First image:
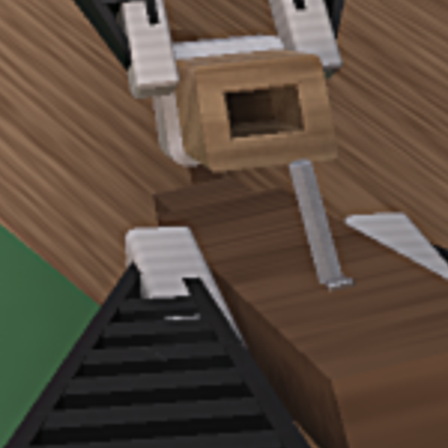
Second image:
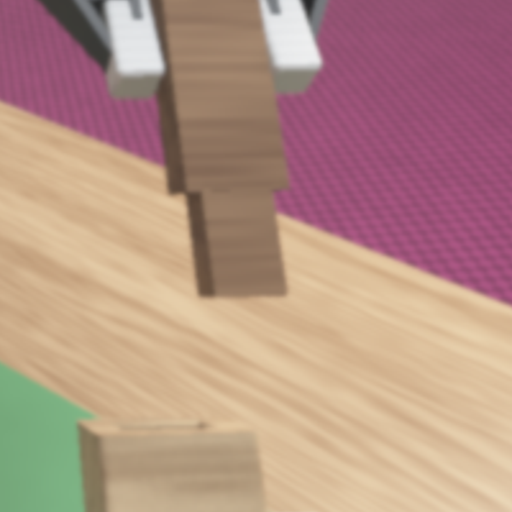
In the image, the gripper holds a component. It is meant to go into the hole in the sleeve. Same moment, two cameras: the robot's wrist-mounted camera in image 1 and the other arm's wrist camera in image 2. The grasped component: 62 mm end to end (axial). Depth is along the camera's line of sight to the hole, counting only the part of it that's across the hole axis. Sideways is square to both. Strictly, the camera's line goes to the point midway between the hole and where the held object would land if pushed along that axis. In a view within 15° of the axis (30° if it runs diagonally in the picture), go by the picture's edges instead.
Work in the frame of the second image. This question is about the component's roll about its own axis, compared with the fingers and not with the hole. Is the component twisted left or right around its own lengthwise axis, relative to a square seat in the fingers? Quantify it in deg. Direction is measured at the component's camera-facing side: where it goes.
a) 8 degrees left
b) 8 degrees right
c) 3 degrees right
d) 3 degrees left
b
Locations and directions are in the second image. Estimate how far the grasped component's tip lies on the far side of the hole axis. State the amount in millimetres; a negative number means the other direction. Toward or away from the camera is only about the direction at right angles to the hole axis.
11
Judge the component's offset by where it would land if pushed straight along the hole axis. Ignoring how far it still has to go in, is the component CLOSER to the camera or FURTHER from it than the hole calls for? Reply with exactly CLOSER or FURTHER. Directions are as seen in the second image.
FURTHER
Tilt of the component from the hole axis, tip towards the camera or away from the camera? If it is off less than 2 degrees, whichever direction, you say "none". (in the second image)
none
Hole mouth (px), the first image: (265, 112)
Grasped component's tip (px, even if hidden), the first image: (195, 208)
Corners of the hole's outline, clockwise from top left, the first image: (225, 93), (298, 86), (306, 131), (232, 138)
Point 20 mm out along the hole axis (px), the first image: (322, 132)
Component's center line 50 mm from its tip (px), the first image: (374, 349)
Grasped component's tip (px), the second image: (242, 297)
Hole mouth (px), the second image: (162, 425)
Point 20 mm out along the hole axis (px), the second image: (141, 236)
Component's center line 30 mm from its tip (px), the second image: (209, 56)
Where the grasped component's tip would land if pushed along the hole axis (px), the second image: (258, 412)
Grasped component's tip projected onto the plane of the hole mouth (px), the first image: (170, 188)
